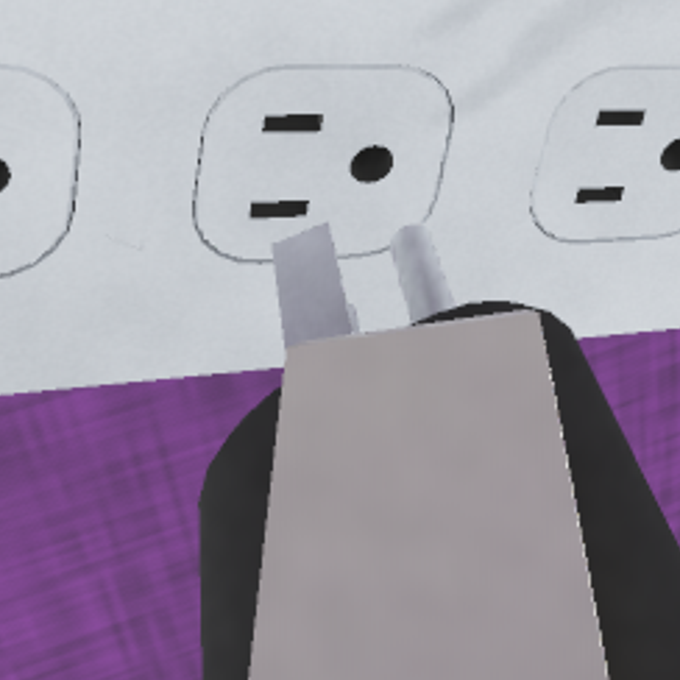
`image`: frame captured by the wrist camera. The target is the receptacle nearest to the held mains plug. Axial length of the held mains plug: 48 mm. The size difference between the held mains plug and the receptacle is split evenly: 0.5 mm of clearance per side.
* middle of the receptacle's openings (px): (326, 165)
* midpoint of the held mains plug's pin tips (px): (359, 258)
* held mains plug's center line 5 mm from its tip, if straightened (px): (367, 301)
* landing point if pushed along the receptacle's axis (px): (341, 172)

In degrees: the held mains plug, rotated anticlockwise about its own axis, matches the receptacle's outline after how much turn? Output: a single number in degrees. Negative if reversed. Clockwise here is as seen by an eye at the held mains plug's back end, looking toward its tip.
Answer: -22

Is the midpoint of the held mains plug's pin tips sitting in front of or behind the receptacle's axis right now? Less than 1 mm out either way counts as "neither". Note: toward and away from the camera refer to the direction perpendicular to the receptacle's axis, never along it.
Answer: behind

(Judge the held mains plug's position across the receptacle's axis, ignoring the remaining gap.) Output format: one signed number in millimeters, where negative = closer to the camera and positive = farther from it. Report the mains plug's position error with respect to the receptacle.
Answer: 1.6
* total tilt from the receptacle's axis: 3°
